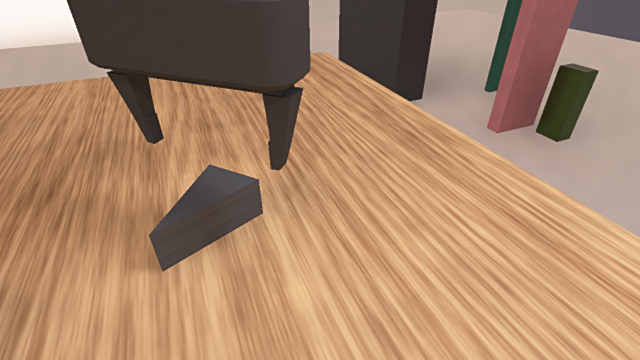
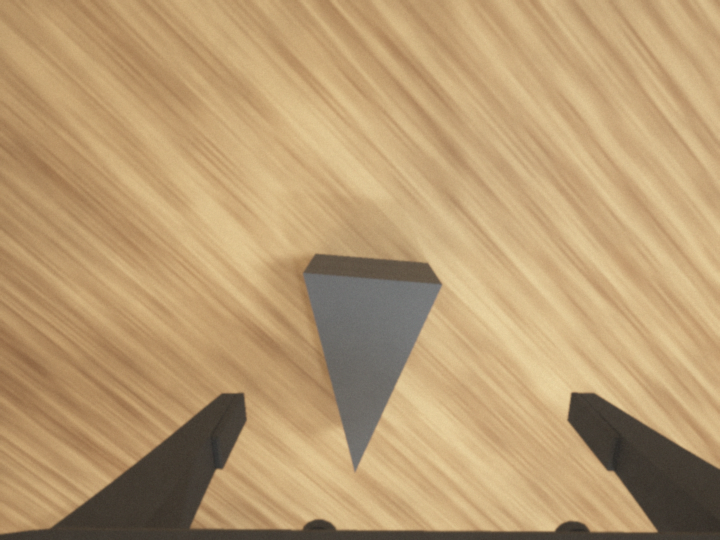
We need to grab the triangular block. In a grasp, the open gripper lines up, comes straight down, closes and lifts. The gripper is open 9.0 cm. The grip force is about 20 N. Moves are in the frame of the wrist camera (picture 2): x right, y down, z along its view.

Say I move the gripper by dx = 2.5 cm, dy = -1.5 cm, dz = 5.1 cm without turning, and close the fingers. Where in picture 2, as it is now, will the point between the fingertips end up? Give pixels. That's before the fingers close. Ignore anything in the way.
(452, 326)

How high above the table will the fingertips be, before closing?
1.2 cm

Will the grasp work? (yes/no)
no
